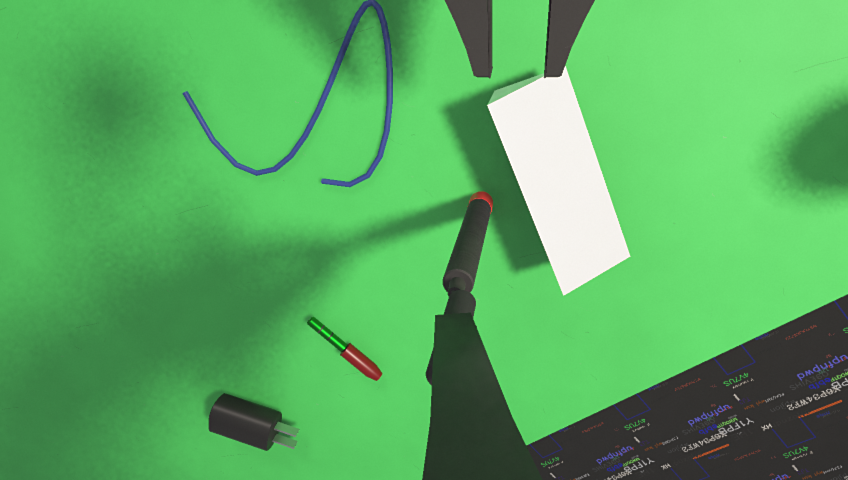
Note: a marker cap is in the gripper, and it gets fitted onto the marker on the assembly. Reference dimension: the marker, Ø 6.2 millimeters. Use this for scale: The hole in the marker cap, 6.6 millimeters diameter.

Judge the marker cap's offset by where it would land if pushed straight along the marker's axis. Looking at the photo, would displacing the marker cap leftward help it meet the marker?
Yes
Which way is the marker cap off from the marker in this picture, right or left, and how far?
Right, 3 mm
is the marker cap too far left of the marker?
no
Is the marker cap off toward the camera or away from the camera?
toward the camera
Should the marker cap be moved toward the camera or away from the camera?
away from the camera
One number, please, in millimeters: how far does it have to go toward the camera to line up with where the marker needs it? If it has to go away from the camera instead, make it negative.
-1 mm
